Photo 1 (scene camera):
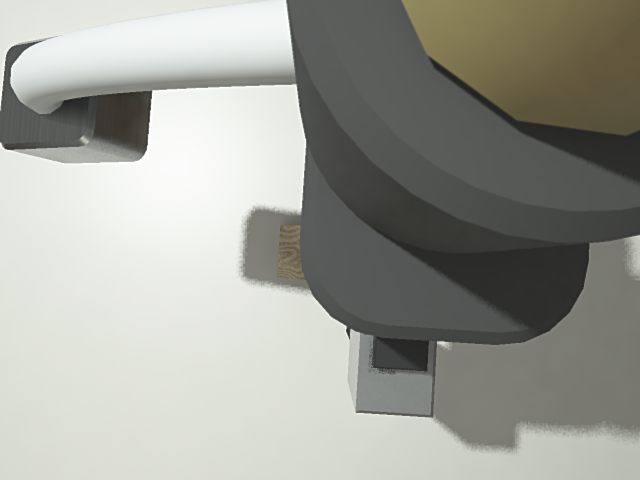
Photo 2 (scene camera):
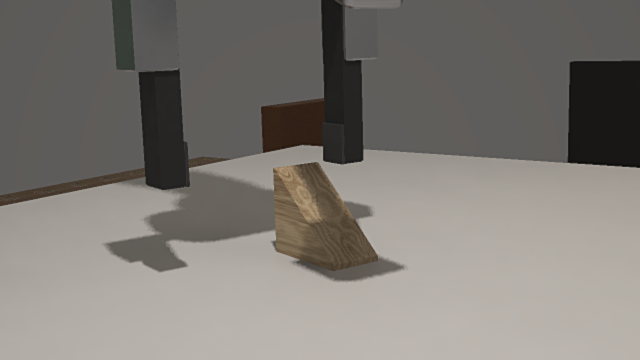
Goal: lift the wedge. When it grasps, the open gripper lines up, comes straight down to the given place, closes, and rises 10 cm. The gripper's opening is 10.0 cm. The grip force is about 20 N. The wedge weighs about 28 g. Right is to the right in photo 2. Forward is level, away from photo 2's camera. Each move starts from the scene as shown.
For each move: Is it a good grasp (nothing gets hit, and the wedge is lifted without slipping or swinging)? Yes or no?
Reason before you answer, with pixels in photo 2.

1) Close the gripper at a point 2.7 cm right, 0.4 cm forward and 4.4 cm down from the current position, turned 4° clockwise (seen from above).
Open fingertips: [234, 260] and [381, 232]
Their height above the table: 0.5 cm
Way in: clear.
The fingers overlap it by 3.8 cm from their tips.
Width at the pads: 3.0 cm
Once gripped, the pads press on it head-on.
Weight: about 28 g
Center of mass: [316, 224], 0.0 cm horizontally from the middle of where it's gripped
The pads can hold that.
Answer: Yes

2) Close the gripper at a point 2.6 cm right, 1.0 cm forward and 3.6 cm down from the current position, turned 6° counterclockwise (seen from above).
Open fingertips: [241, 245] and [370, 215]
Their height above the table: 1.3 cm
Way in: clear.
The fingers overlap it by 3.6 cm from their tips.
Width at the pads: 3.2 cm
Once gripped, the pads press on it head-on.
Weight: about 28 g
Center of mass: [316, 224], 0.7 cm horizontally from the middle of where it's gripped
The pads can hold that.
Answer: Yes
